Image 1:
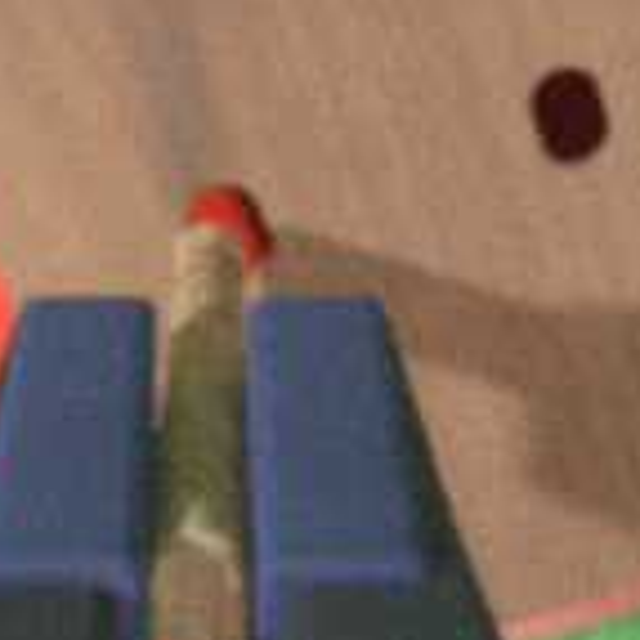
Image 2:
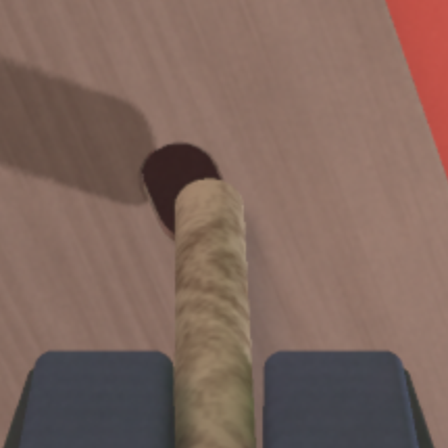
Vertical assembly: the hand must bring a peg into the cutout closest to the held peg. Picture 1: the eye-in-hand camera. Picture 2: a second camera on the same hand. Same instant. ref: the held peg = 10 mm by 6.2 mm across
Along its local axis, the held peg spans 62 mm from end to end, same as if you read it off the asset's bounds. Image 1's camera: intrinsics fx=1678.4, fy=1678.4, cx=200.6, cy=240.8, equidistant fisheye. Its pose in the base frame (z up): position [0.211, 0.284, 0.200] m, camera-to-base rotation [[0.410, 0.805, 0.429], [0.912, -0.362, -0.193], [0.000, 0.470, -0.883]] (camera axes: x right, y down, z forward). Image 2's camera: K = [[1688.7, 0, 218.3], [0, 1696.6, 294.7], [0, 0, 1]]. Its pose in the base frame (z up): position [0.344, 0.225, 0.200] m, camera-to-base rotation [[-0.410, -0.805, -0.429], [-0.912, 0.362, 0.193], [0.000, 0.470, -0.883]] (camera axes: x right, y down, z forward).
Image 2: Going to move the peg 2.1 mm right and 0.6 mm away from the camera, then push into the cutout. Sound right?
Not yet. That move goes the wrong way. Swing the peg's back end 10° toward the camera, pivoting on its tip. Turn it 21° counterclockwise, as seen from its back end. Move the peg 2.1 mm left and 0.6 mm away from the camera. Then guide it straight in.
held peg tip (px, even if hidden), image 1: (210, 270)
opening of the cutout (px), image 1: (231, 234)
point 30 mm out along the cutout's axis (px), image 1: (237, 402)
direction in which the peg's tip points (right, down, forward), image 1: [0.02, -0.32, 0.95]
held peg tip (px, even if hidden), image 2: (209, 220)
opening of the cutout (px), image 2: (186, 196)
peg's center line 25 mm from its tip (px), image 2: (213, 400)
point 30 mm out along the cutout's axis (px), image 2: (180, 354)
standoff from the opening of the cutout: 6.4 mm
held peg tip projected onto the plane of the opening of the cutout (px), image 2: (209, 191)
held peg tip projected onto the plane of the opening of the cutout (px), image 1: (210, 238)
